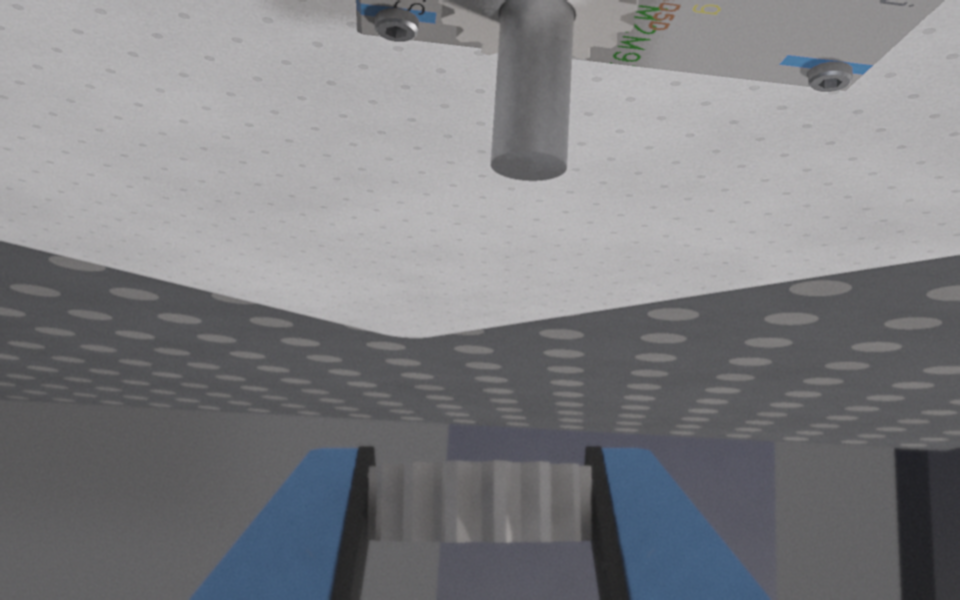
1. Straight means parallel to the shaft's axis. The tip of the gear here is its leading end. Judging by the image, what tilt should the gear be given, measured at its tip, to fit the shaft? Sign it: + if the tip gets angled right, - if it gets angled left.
4°

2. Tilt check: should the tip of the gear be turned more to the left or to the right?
right

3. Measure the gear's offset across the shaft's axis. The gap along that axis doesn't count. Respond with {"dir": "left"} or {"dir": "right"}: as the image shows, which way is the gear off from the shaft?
{"dir": "left"}

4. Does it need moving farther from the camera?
No.
